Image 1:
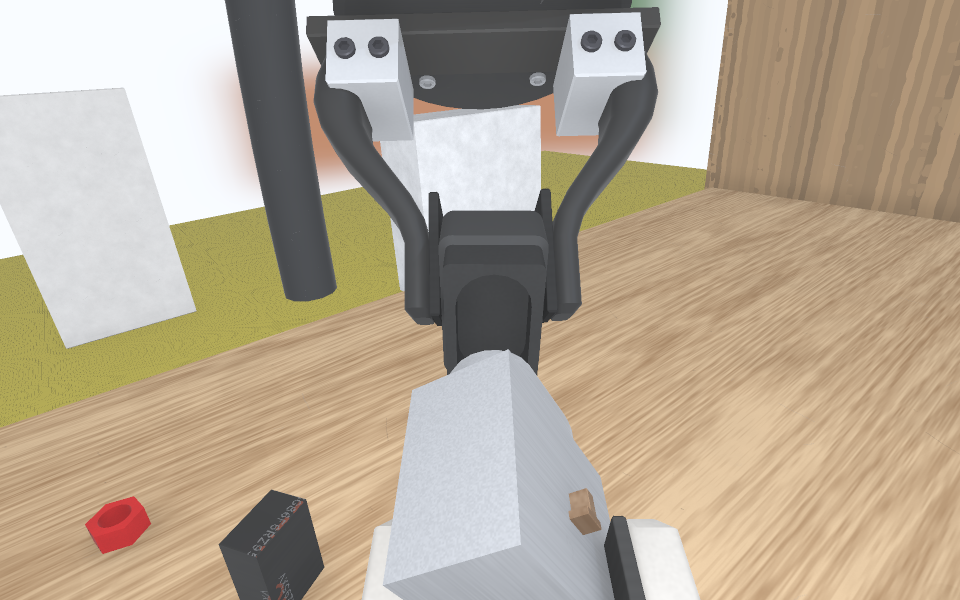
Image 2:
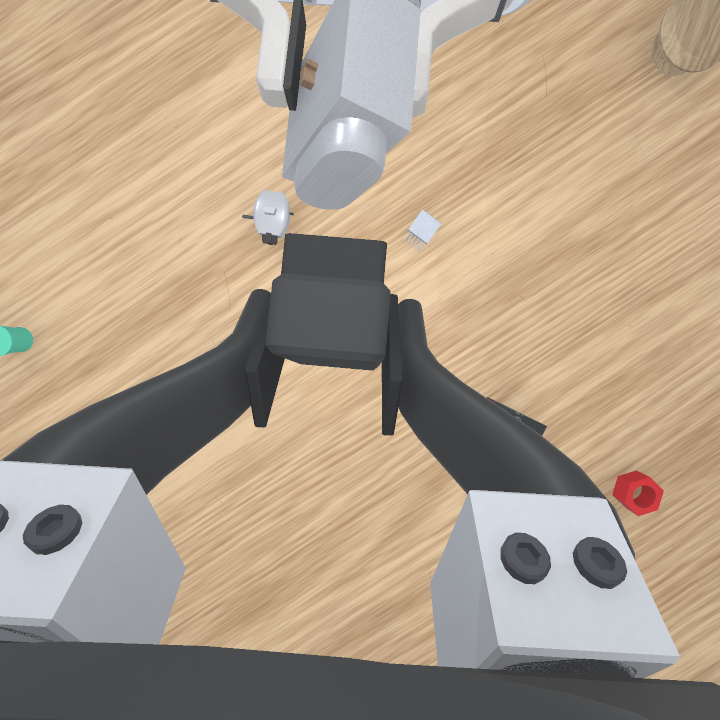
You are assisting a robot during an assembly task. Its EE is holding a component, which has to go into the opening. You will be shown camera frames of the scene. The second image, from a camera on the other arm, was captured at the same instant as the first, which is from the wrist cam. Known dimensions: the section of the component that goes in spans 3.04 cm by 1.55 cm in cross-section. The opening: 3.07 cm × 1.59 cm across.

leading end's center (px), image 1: (511,405)
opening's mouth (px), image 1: (493,335)
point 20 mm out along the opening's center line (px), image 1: (494,402)
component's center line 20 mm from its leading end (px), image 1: (517,504)
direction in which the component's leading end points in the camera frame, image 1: [0.00, -0.59, 0.81]
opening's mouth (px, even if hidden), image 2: (340,264)
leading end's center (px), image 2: (336,184)
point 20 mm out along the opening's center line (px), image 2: (348,184)
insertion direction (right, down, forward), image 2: [-0.09, 0.99, -0.07]
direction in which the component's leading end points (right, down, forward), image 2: [-0.09, 0.99, -0.11]
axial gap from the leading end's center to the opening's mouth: 20.2 mm
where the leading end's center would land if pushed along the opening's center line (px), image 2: (328,264)
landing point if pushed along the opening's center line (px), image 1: (507,337)
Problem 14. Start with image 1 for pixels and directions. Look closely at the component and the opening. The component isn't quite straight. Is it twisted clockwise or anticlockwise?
anticlockwise
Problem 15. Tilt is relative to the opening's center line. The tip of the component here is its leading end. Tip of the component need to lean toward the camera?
No
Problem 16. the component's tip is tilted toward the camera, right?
yes
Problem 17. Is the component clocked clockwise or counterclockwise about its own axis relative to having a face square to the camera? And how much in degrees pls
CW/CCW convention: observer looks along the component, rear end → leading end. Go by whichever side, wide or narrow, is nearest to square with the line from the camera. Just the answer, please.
25° counterclockwise
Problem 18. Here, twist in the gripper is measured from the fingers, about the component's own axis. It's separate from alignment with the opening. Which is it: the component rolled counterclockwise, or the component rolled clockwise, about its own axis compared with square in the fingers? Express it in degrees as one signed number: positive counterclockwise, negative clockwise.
30
